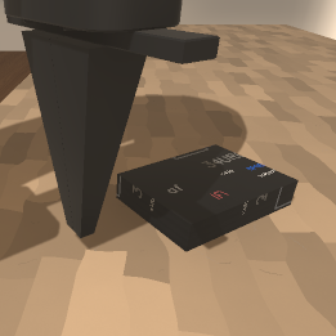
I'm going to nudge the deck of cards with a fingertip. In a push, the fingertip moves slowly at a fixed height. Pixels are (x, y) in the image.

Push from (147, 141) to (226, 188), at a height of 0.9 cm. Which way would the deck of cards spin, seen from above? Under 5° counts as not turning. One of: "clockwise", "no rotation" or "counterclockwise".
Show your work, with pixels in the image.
In the image, it goes mostly right.
The center of mass is at (203, 189).
The push's line passes above the center of mass.
Pushing right, above the center of mass, turns it clockwise.
Answer: clockwise
